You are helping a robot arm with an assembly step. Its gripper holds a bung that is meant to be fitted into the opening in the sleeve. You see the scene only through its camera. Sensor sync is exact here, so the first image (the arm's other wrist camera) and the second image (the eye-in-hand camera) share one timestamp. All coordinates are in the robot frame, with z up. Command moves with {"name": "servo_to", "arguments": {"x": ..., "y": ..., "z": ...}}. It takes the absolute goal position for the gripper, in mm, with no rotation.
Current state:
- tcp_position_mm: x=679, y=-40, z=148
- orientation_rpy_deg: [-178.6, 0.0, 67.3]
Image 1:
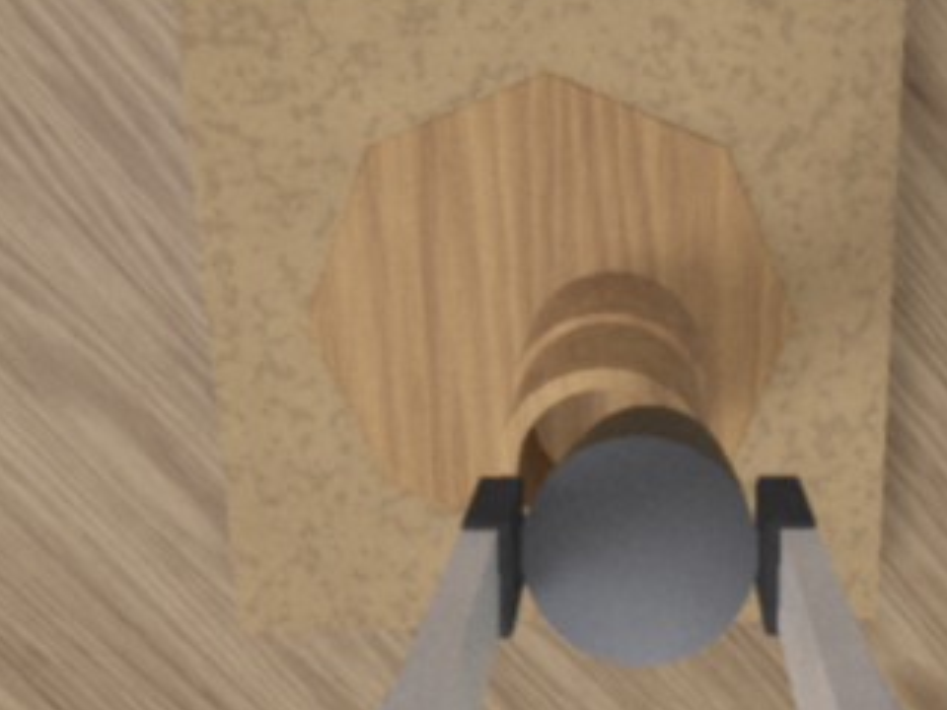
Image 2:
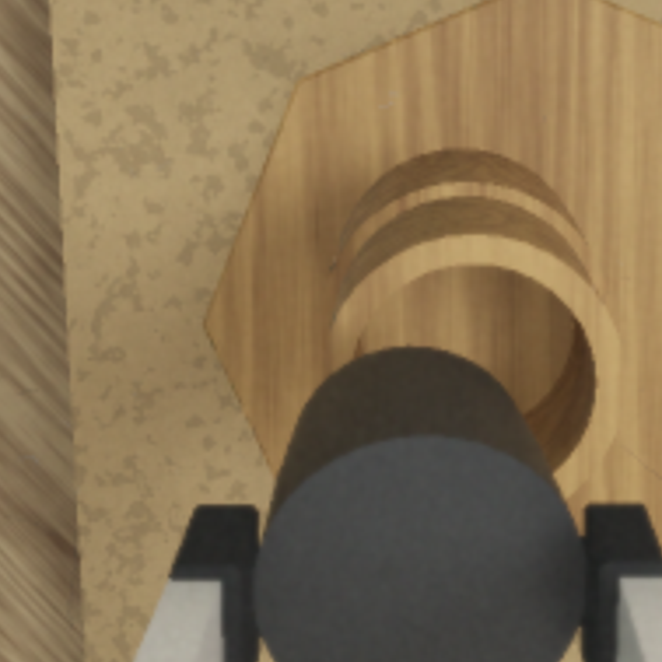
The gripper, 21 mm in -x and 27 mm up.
{"name": "servo_to", "arguments": {"x": 658, "y": -40, "z": 175}}
